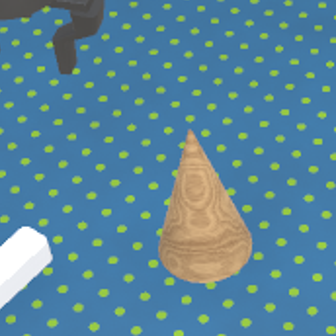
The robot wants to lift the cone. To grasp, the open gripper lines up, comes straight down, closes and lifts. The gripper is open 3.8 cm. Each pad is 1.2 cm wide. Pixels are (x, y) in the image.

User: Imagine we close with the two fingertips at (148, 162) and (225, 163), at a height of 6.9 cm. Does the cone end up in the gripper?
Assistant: Yes.
